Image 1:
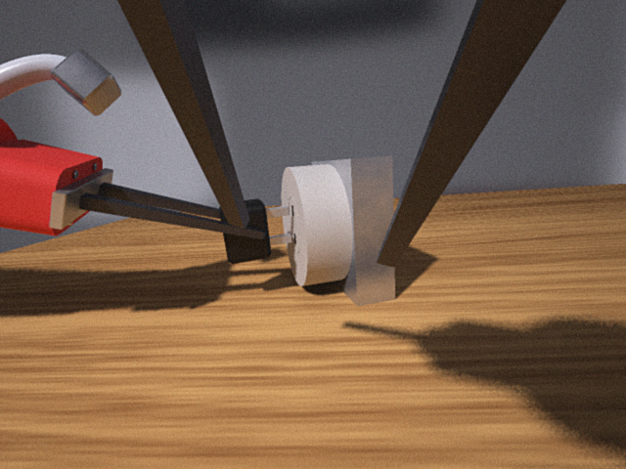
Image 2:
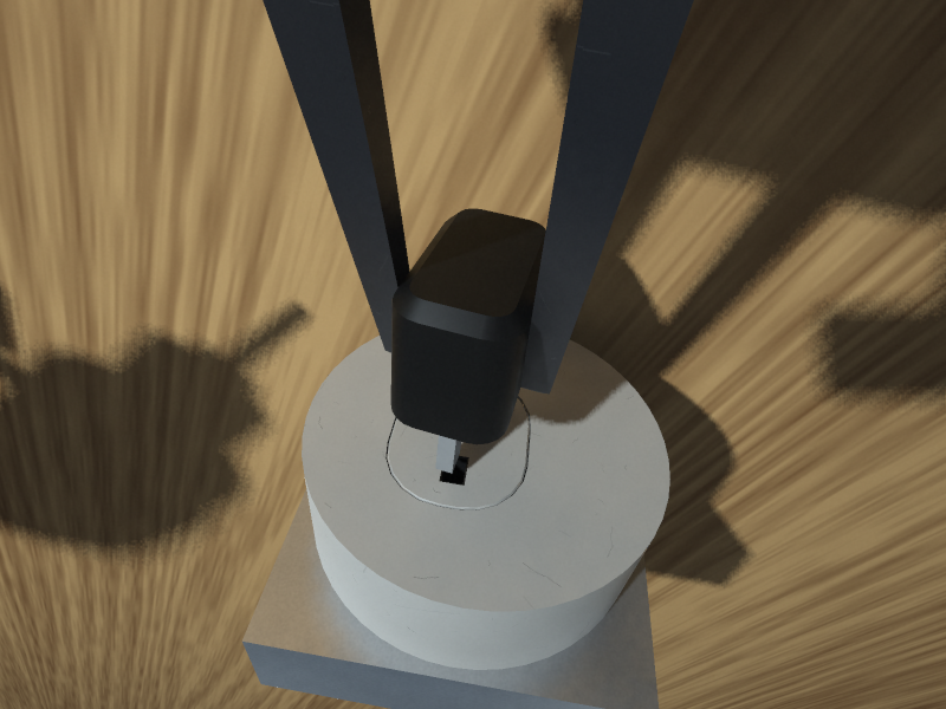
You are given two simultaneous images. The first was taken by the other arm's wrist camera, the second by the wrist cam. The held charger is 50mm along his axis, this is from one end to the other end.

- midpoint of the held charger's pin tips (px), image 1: (290, 224)
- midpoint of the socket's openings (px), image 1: (294, 224)
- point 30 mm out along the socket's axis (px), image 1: (254, 229)
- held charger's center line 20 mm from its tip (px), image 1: (264, 228)
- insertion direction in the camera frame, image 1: [0.96, -0.12, 0.24]
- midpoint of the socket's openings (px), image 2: (461, 434)
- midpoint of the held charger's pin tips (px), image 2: (460, 429)
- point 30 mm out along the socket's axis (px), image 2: (473, 346)
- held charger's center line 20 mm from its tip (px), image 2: (468, 369)
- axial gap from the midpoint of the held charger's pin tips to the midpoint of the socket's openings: 2.9 mm
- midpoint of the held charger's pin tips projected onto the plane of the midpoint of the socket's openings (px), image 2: (459, 436)
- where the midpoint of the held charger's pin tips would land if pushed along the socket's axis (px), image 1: (293, 223)
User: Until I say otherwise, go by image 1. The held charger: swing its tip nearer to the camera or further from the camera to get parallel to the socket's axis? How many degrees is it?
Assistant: 0 deg
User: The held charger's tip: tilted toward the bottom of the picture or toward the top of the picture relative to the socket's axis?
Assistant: up
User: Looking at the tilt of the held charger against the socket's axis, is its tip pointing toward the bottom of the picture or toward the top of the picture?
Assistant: up
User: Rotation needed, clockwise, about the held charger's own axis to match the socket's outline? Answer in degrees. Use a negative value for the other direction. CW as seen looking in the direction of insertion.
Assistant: -8
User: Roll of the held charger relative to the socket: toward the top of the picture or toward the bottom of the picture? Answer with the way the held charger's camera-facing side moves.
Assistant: down
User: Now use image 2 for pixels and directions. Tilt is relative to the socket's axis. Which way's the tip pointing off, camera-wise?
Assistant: Toward the camera.
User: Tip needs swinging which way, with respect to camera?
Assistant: Away from the camera.
